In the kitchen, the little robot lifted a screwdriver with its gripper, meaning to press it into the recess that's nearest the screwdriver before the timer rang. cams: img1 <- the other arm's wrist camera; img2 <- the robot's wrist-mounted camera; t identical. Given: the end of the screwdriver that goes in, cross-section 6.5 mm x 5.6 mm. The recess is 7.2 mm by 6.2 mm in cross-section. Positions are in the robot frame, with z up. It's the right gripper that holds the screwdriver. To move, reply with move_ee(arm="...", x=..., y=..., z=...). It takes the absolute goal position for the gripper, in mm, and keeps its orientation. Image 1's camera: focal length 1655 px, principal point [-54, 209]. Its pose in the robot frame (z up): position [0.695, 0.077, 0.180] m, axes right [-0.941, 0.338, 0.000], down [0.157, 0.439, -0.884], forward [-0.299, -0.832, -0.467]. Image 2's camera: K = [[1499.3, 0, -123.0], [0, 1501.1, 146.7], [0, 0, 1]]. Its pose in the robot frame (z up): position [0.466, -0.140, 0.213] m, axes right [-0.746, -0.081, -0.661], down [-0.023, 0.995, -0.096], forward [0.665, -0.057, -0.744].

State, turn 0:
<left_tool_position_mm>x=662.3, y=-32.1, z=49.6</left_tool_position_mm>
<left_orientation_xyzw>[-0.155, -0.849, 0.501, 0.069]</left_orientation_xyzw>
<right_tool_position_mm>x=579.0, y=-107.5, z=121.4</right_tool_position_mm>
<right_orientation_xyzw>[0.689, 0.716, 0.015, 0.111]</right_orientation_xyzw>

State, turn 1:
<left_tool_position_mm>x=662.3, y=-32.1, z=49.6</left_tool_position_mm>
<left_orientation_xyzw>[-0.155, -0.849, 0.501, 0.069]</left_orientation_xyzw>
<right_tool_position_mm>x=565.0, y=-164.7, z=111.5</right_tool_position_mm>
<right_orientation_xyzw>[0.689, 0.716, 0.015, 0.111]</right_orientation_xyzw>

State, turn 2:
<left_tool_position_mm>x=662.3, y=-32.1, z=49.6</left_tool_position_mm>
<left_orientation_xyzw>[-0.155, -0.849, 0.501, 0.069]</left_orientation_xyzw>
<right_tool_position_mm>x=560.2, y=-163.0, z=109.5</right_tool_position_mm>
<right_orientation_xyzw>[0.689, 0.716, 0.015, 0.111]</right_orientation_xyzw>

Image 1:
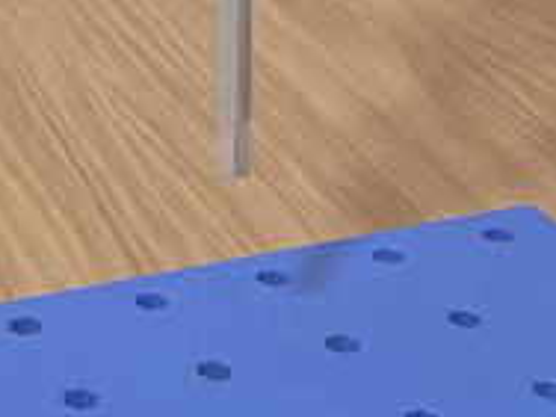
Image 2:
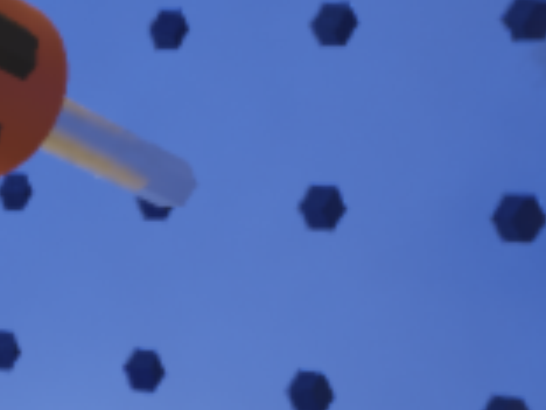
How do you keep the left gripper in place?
move_ee(arm="left", x=662.3, y=-32.1, z=49.6)
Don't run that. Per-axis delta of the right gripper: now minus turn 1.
x=-4.8, y=1.7, z=-2.0
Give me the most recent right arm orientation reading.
[0.689, 0.716, 0.015, 0.111]
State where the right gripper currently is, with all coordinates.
x=560.2, y=-163.0, z=109.5
